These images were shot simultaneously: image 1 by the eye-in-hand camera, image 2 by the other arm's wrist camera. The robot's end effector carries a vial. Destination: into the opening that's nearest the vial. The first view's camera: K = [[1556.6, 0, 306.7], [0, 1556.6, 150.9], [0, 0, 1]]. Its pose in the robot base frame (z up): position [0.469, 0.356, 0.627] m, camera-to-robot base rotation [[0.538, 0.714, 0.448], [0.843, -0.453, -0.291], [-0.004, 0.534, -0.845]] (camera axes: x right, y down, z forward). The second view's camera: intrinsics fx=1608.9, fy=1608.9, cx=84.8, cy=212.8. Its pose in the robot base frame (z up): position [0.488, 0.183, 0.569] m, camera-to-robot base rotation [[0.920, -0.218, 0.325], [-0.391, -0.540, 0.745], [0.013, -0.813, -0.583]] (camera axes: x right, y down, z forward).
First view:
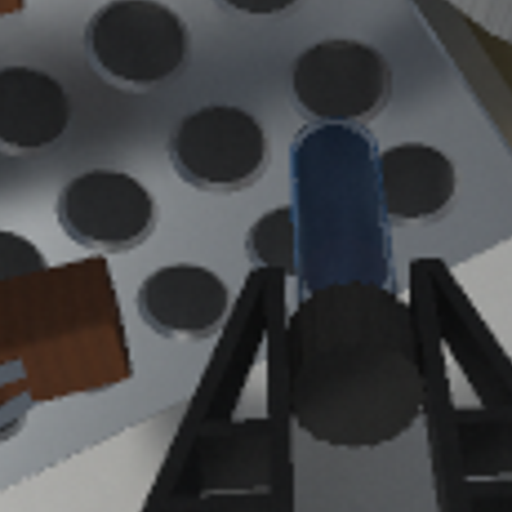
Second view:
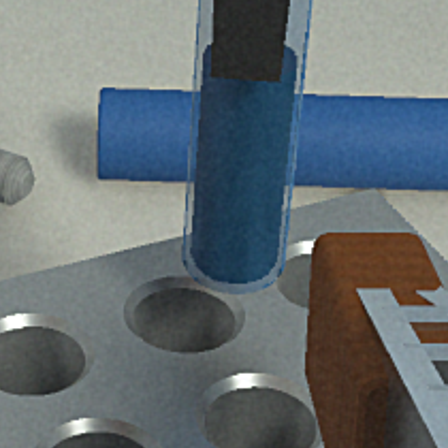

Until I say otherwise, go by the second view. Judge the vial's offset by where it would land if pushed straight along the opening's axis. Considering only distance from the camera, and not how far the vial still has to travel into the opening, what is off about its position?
It is too close to the camera
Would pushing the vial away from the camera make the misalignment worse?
No
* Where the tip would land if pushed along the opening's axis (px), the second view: (228, 322)
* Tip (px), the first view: (333, 150)
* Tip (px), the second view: (232, 267)
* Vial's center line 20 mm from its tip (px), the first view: (342, 244)
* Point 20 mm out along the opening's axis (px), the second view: (193, 164)
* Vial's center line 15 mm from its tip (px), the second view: (242, 147)
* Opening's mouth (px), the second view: (184, 313)
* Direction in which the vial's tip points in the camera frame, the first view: [-0.04, -0.53, 0.85]
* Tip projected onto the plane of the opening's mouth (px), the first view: (333, 118)
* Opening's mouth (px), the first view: (339, 84)
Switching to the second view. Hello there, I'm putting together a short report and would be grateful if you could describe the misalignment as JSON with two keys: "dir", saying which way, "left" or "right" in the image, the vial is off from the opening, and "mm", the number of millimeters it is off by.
{"dir": "right", "mm": 5}
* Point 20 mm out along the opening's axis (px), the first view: (341, 170)
